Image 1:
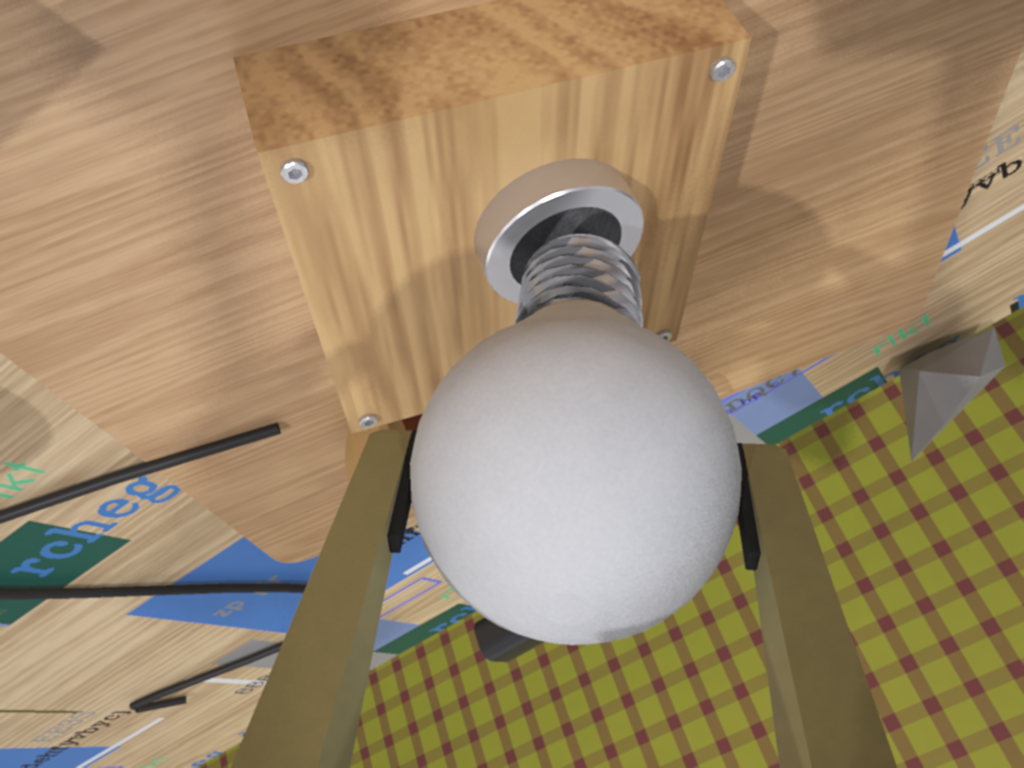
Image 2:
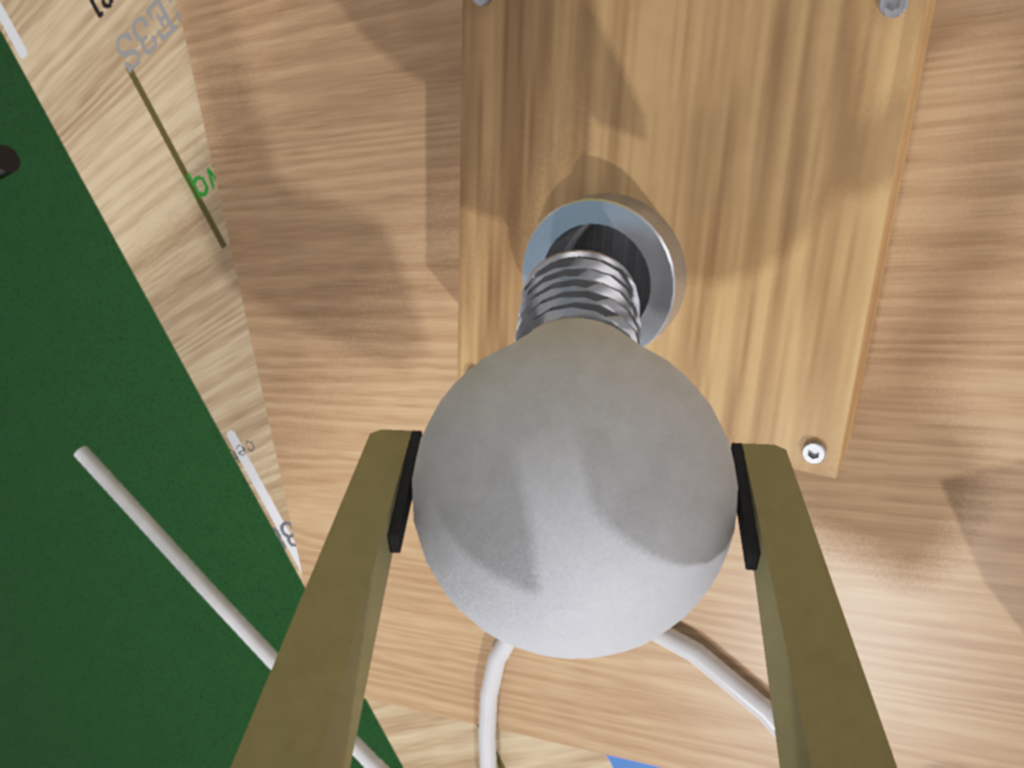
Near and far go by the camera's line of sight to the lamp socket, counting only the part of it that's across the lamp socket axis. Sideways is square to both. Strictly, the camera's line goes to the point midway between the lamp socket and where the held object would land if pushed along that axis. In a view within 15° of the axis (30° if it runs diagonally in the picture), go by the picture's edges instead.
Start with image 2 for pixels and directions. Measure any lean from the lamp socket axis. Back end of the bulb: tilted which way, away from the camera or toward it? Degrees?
Toward the camera, 7°

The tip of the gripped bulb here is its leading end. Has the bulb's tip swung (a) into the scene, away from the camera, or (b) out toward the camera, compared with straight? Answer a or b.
a

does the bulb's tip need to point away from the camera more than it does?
no

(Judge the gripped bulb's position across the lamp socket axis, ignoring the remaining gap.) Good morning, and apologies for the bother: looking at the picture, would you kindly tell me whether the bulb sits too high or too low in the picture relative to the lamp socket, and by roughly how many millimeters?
Too low, by 1 mm

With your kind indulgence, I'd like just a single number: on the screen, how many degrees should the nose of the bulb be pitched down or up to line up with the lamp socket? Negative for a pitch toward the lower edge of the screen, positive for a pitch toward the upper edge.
-28°

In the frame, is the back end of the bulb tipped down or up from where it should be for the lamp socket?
down

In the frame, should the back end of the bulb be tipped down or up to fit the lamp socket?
up
